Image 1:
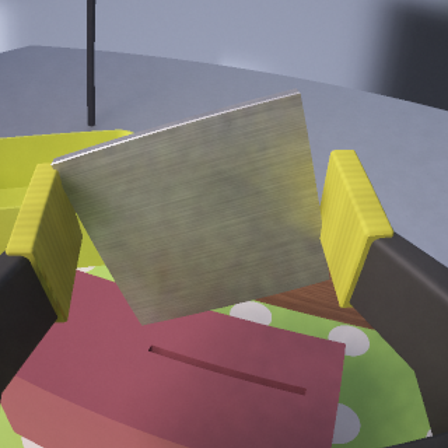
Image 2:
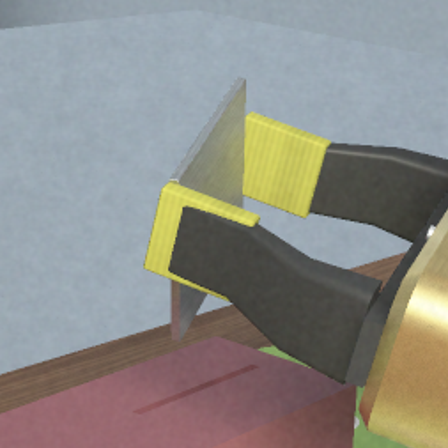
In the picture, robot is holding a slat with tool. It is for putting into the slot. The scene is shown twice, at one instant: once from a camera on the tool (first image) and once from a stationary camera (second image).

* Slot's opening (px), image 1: (225, 371)
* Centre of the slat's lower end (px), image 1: (233, 301)
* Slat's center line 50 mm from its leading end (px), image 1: (182, 159)
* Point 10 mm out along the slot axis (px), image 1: (228, 353)
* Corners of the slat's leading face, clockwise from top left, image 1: (142, 319), (327, 273), (329, 280), (142, 325)
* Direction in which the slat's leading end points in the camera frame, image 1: [0.25, 0.79, 0.56]
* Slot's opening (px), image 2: (198, 388)
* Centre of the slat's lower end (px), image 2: (208, 284)
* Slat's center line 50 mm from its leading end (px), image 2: (209, 152)
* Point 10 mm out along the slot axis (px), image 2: (199, 359)
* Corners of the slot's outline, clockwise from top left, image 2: (132, 411), (252, 364), (260, 366), (139, 414)
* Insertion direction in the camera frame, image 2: [-0.05, 0.93, 0.36]
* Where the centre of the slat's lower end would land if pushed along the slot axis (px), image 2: (204, 390)
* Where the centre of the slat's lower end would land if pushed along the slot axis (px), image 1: (223, 376)
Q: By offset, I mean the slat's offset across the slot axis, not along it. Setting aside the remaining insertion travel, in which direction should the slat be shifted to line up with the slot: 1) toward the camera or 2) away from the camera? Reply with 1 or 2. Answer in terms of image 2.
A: 2
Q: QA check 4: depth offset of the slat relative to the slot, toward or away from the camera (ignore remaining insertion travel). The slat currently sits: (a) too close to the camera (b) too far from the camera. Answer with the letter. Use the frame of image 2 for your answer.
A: a
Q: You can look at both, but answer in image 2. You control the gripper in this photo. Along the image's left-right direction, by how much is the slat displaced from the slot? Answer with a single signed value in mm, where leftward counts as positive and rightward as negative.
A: -2.0 mm
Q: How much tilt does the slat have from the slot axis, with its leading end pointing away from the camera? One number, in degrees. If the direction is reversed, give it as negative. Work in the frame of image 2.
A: +20
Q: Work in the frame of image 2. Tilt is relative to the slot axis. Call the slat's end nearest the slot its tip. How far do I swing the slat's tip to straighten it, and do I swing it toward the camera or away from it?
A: 20°, toward the camera
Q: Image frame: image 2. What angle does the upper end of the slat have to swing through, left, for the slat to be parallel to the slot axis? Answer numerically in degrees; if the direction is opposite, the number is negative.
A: -1
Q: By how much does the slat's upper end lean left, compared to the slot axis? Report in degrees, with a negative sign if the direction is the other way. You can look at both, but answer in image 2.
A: +1
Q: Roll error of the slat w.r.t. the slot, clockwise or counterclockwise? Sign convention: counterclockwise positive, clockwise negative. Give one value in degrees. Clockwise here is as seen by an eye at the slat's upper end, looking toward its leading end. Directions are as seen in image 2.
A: +22
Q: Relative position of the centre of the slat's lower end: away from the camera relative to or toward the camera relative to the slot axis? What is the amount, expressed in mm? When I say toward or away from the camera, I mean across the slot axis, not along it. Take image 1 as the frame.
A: Toward, 2.6 mm
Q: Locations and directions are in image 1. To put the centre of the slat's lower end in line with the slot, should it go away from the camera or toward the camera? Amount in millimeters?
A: Away, 2.6 mm
